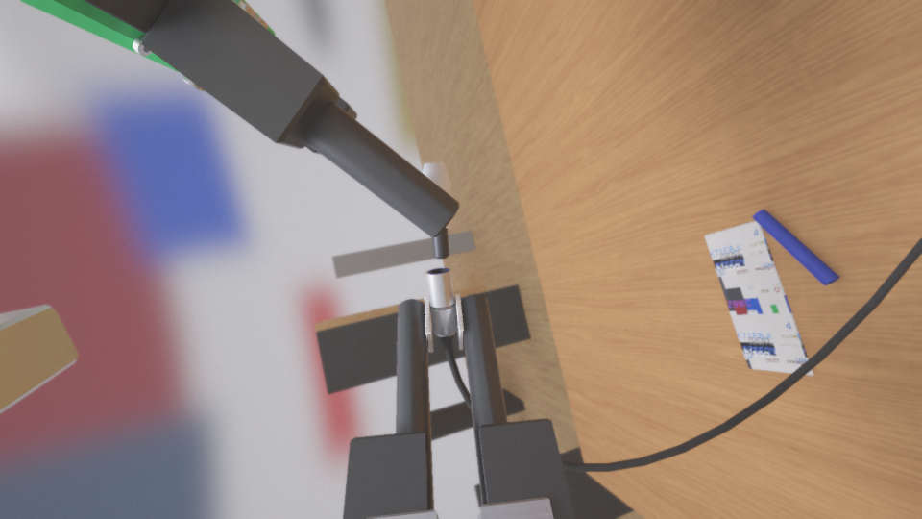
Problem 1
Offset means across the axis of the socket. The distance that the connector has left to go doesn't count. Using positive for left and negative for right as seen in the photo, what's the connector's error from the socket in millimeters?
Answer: -2 mm
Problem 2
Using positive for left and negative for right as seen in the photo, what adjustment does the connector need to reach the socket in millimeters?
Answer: +2 mm
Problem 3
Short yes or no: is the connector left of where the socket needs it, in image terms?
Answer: No
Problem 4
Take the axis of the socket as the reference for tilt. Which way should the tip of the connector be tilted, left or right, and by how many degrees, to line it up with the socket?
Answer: Right, 2 degrees
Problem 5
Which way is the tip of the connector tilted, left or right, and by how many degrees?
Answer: Left, 2 degrees
